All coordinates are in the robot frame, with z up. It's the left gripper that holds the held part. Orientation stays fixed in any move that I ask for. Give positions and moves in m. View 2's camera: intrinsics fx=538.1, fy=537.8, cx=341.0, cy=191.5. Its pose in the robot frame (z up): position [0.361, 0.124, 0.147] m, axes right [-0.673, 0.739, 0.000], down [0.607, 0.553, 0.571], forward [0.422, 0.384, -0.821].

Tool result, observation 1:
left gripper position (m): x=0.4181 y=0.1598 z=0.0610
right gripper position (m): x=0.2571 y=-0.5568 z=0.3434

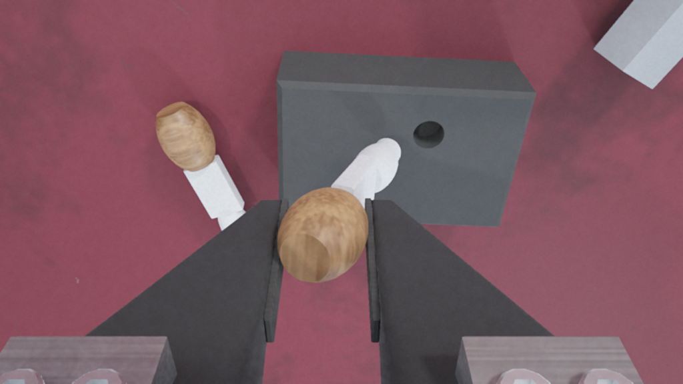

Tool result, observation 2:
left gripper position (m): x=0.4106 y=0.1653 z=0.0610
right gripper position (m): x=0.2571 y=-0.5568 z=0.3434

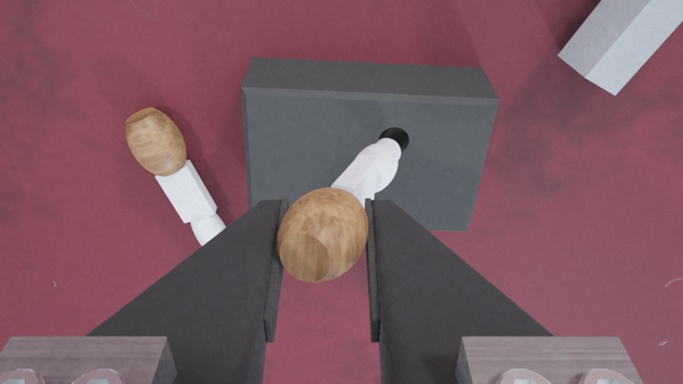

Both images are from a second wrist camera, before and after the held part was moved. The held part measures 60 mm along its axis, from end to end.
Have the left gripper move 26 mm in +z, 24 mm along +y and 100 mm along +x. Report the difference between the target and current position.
x=0.1000 y=0.0240 z=0.0260

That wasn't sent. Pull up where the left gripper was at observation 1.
x=0.4181 y=0.1598 z=0.0610
